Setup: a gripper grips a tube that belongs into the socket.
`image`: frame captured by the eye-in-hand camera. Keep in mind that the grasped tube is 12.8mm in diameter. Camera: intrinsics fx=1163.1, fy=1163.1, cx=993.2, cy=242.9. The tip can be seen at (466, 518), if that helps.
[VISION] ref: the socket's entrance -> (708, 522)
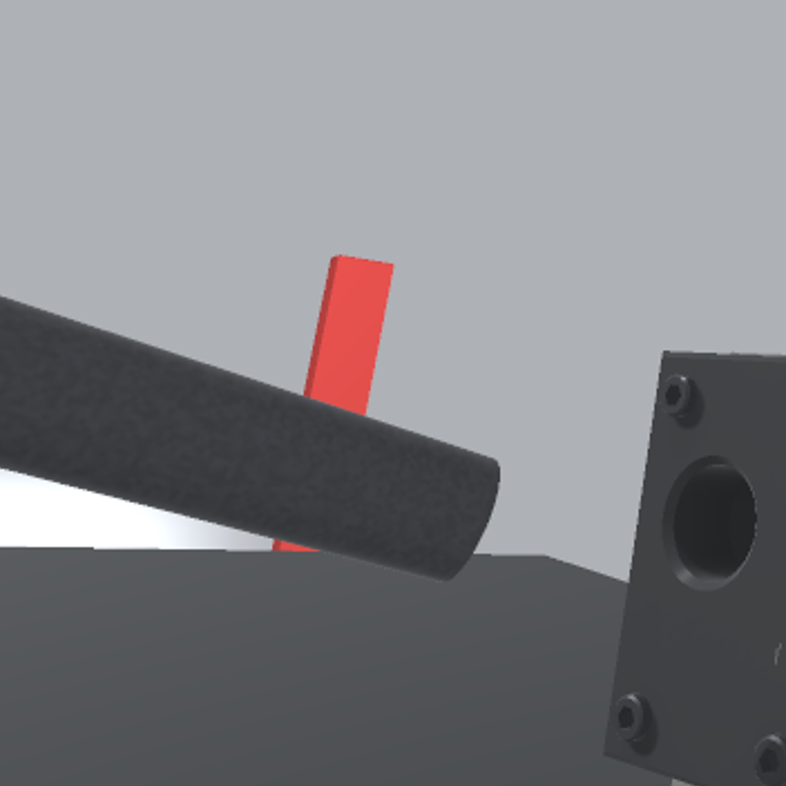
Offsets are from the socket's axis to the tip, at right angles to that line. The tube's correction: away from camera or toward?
Toward the camera.
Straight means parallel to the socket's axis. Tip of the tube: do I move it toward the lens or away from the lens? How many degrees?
Away from the lens, 15°
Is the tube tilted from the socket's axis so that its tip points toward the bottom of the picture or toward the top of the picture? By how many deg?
Down, 16°
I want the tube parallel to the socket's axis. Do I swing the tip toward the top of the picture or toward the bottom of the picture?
Up
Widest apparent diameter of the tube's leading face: 134 px
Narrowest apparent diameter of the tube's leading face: 41 px
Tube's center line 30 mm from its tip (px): (131, 420)
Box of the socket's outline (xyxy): [667, 464, 750, 582]
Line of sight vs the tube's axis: 72°
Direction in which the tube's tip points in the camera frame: [0.71, 0.42, 0.57]
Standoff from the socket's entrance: 26 mm
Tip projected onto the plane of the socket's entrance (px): (666, 520)
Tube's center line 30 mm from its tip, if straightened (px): (127, 515)
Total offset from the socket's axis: 7 mm
